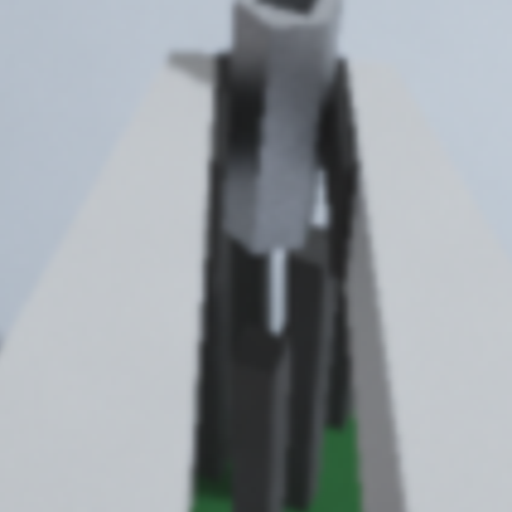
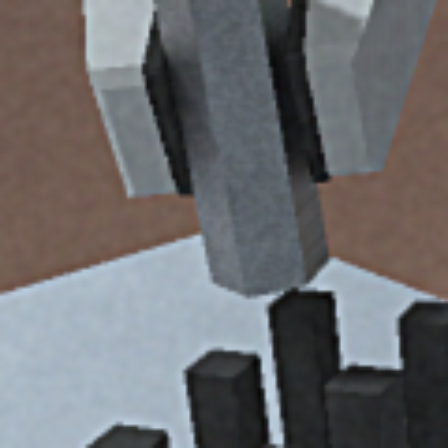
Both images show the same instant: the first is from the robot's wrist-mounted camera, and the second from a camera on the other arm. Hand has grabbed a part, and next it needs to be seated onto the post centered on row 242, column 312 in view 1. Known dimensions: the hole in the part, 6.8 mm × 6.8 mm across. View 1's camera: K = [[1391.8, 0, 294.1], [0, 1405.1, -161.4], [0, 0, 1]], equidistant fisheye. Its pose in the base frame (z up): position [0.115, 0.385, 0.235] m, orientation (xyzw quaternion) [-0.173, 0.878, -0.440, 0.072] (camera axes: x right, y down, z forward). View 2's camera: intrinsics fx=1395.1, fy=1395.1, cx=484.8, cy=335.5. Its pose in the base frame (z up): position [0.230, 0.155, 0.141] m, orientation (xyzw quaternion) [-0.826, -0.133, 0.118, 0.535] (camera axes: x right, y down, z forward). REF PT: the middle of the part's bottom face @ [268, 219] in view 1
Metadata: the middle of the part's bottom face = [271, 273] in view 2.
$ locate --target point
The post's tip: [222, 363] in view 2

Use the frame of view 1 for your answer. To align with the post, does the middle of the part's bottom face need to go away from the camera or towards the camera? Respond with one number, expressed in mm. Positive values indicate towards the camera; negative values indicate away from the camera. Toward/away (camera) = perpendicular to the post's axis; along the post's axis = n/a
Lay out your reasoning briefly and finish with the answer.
View 1: leading end at [268, 219], post at [312, 242]
View 2: leading end at [271, 273], post at [222, 363]
Let g be the gap along the axis, d the offset away from view 1's camera, and s the offset to the right in view 1
s ≈ -6.1 mm
In view 1 it looks 2.7 mm out along the axis: 0.6 g + 0.8 d + 0.02 s = 2.7
In view 2 it looks 8.9 mm out along the axis: 0.92 g - 0.39 d + 0.09 s = 8.9
Solving: g = 8.9 mm, d = -3.2 mm
So: -3.2
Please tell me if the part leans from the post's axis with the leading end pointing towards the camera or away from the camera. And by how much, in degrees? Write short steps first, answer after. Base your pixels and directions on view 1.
Leading end at [268, 219]
30 mm back along its center line: [284, 53]
If it were straight, that would be at [271, 62]
The difference has a component of 10.2 px away from the camera
At about 6.15 px/mm, that's 10.2 / 6.15 = 1.7 mm
Its rear end leans asin(1.7 / 30) = 3° that way, so its leading end points towards the camera
So: 3 degrees towards
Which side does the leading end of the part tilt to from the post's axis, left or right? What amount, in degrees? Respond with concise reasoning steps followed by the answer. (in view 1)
Leading end at [268, 219]
30 mm back along its center line: [284, 53]
If it were straight, that would be at [271, 62]
The difference has a component of 11.7 px right
At about 8.51 px/mm, that's 11.7 / 8.51 = 1.4 mm
Its rear end leans asin(1.4 / 30) = 3° that way, so its leading end points left
So: 3 degrees left
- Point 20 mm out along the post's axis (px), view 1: [318, 149]
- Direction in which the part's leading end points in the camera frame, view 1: [-0.07, 0.83, 0.56]
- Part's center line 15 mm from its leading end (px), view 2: [247, 143]
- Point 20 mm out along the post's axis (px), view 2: [197, 189]
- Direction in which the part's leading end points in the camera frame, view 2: [0.10, 0.89, 0.45]
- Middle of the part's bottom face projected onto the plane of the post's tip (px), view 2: [281, 348]
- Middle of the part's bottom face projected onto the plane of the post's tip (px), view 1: [267, 259]
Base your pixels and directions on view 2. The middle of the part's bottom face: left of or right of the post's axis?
Right
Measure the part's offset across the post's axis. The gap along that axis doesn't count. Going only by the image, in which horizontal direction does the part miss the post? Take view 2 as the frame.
Rightward
